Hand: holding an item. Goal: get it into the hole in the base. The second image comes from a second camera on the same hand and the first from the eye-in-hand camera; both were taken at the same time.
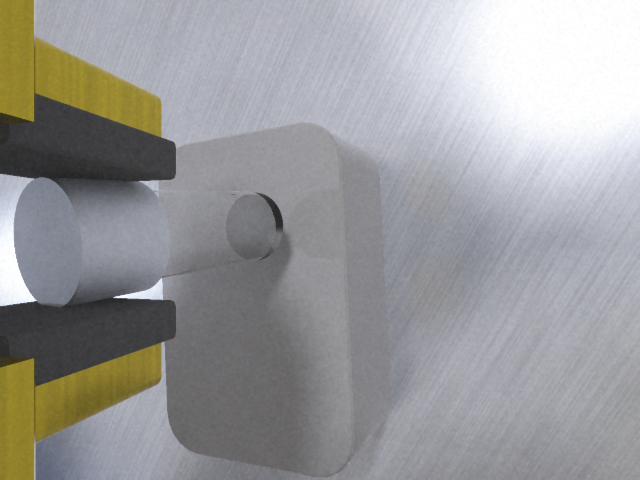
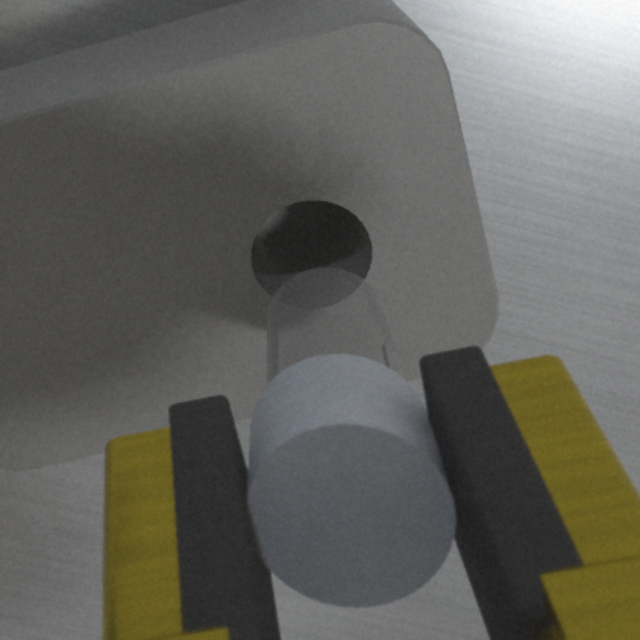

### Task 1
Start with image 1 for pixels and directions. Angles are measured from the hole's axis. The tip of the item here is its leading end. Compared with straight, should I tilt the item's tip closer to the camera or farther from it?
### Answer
Farther from the camera.
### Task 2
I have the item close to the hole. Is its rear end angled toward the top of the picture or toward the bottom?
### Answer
Bottom
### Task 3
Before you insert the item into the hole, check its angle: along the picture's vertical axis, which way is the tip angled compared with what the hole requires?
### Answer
Up
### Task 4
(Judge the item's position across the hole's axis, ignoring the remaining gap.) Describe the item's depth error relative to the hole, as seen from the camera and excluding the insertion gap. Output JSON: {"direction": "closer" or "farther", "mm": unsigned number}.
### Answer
{"direction": "closer", "mm": 4.8}
